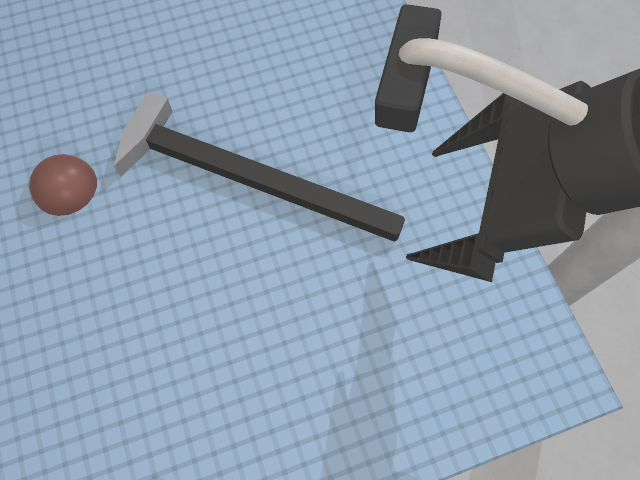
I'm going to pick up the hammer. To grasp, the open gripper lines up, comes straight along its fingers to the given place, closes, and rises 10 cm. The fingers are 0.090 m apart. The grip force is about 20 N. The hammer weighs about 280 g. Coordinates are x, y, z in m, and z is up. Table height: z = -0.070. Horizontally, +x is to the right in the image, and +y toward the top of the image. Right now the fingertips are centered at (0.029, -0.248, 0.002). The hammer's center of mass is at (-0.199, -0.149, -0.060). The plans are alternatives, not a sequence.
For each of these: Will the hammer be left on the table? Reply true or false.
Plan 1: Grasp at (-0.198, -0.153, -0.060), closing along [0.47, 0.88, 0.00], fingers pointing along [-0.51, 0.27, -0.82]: false
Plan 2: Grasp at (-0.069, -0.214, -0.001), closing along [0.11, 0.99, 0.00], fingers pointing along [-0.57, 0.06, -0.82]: true
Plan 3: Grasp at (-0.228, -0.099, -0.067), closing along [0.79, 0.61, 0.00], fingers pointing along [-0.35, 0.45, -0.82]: true
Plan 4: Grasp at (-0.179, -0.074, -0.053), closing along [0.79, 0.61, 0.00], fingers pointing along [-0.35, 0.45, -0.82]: true
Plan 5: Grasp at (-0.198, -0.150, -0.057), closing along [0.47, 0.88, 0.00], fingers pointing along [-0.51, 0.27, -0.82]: false
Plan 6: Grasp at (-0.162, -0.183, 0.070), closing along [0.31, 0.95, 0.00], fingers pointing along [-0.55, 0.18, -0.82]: true
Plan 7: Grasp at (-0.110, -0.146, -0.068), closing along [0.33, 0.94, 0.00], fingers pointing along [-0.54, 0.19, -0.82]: true
